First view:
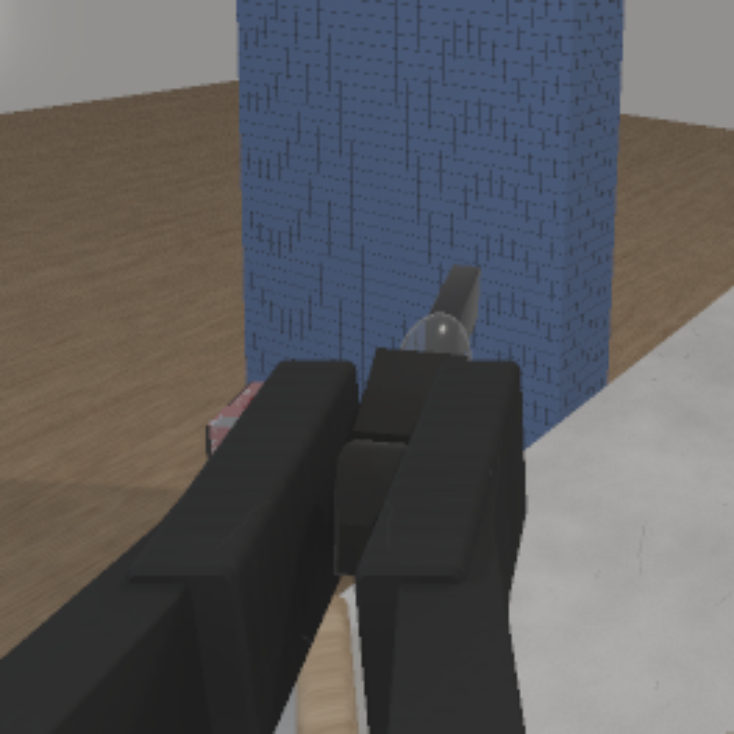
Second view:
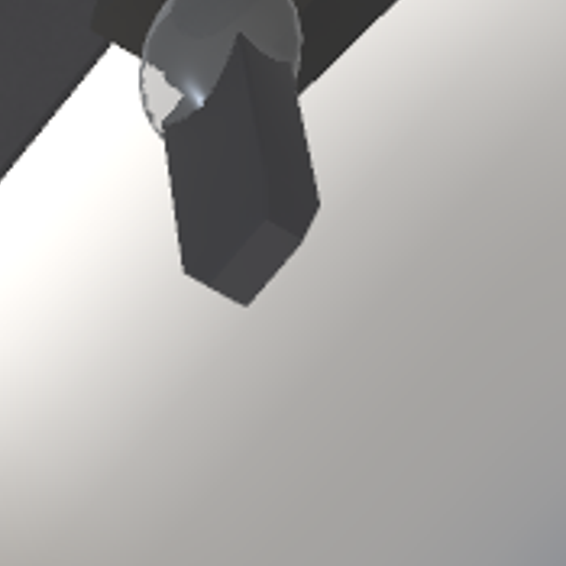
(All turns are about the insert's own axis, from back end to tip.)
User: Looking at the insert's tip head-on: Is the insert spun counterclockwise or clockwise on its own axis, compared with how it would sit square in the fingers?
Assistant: Counterclockwise
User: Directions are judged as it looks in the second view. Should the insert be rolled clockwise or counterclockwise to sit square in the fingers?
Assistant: Clockwise
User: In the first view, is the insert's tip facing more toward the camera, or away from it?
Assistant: Away
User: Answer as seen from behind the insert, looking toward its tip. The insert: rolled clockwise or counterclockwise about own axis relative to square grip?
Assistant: Clockwise
